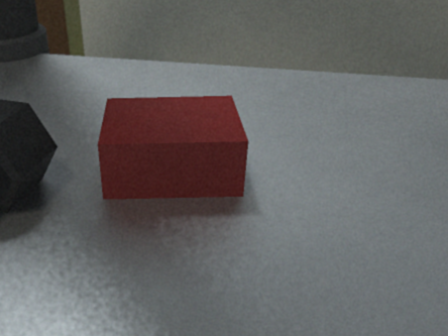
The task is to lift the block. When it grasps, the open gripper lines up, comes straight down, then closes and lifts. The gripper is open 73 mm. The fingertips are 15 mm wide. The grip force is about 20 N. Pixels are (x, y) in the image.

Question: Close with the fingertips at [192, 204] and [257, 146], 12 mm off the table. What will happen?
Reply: It slips out as the fingers close.
